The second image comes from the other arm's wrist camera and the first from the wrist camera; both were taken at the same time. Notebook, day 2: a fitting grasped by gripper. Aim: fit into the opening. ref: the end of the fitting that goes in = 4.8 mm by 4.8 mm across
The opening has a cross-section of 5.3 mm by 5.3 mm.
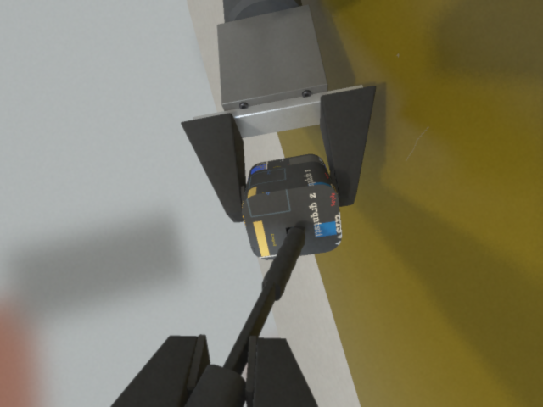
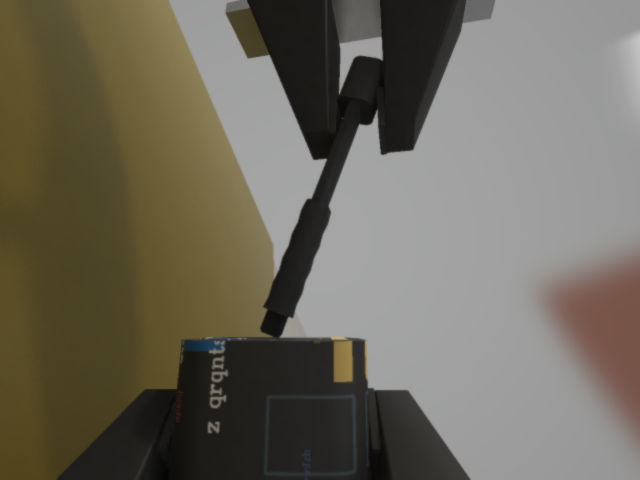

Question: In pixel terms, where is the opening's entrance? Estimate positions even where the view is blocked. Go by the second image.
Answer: (284,338)

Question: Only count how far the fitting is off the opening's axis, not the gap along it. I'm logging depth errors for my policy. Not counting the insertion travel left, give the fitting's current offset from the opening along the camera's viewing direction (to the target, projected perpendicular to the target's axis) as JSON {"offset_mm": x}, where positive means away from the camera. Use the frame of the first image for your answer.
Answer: {"offset_mm": -1.1}

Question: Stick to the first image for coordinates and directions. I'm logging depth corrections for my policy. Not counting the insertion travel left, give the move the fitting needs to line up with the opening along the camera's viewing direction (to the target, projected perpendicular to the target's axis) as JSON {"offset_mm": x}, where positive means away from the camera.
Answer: {"offset_mm": 1.1}

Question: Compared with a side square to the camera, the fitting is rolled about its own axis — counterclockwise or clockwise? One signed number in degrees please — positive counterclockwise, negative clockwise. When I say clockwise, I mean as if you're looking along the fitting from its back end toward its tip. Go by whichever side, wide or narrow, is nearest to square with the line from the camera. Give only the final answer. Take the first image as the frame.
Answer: 18

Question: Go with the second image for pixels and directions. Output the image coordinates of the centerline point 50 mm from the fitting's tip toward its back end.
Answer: (332,169)

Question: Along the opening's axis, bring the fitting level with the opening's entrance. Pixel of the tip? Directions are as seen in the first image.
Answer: (300,228)

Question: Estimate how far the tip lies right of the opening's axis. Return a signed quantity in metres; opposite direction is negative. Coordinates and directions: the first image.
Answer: 0.0038

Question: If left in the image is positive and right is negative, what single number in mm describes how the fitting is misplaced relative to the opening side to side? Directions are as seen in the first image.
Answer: -3.8 mm

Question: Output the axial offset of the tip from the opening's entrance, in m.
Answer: 0.0009 m

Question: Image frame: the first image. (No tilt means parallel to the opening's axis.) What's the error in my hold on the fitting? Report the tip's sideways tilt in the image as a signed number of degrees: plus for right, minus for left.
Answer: 20°

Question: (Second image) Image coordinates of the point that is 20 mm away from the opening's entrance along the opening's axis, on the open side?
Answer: (286,264)

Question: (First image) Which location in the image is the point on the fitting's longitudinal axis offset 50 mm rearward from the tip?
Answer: (257,318)

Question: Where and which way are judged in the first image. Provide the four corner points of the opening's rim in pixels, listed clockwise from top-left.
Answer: (285,227), (296,226), (298,235), (287,237)

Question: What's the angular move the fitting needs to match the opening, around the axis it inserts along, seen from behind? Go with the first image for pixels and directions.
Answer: 10 degrees counterclockwise

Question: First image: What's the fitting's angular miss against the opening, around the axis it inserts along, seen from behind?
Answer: 10 degrees clockwise

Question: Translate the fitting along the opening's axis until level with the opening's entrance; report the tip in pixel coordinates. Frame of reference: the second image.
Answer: (269,338)

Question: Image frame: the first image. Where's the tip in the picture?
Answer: (300,229)

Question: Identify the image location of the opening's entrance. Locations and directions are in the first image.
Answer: (292,231)

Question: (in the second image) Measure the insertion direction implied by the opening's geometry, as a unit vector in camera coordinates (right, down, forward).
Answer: [0.00, 0.97, -0.25]

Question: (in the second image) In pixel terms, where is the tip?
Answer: (269,334)

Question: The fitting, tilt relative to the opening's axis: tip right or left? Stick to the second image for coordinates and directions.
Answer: left

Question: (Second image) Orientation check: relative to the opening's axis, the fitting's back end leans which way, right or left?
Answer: right
